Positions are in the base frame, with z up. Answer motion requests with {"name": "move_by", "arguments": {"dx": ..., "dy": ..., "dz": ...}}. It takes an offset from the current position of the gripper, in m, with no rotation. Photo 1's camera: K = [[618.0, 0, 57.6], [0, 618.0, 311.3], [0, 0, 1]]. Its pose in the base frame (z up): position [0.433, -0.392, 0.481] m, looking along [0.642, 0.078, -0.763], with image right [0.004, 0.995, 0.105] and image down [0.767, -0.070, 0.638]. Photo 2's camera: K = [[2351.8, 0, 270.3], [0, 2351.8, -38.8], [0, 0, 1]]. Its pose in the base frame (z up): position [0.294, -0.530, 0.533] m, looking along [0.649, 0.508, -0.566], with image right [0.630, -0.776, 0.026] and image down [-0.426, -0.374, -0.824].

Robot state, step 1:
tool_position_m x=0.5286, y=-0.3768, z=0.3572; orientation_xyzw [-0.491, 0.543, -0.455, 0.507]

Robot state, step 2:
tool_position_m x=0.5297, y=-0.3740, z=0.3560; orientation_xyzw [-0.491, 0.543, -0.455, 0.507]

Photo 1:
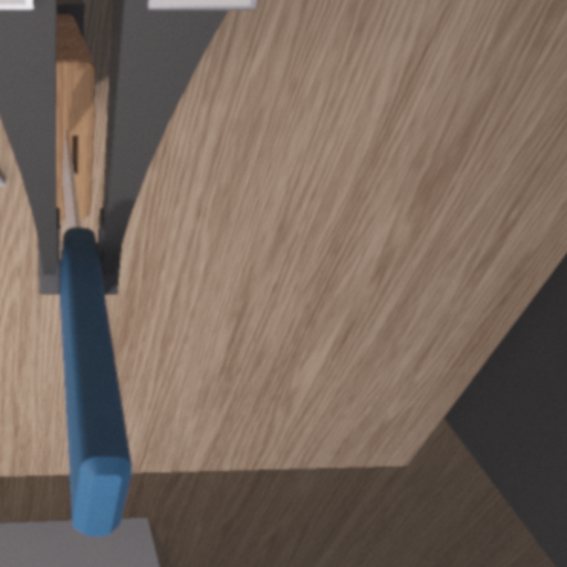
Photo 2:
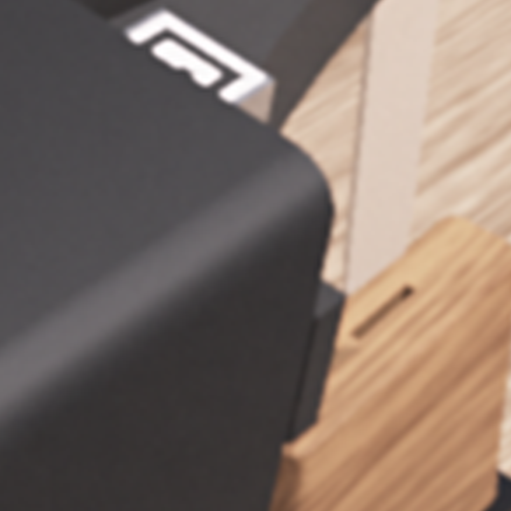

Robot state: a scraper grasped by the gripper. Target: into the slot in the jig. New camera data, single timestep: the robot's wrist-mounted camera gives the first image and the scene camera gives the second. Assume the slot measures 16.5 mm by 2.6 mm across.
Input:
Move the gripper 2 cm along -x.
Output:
{"name": "move_by", "arguments": {"dx": -0.0200, "dy": 0.0000, "dz": 0.0000}}
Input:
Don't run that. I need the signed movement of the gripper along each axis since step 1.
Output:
x=0.0011, y=0.0028, z=-0.0012
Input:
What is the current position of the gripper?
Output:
x=0.5297, y=-0.3740, z=0.3560
